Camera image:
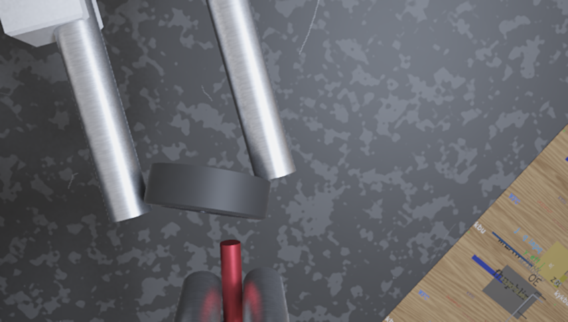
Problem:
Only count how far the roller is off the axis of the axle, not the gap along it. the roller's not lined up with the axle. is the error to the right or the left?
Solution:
to the left

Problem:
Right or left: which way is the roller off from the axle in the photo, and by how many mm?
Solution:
Left, 7 mm

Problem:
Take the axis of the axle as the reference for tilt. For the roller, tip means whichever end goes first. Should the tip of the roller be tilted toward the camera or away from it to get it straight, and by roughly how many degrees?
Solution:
Away from the camera, 15°

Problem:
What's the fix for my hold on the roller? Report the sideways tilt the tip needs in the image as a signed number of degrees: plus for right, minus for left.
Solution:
11°

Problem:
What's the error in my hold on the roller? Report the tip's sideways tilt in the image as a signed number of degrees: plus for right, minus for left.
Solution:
-11°
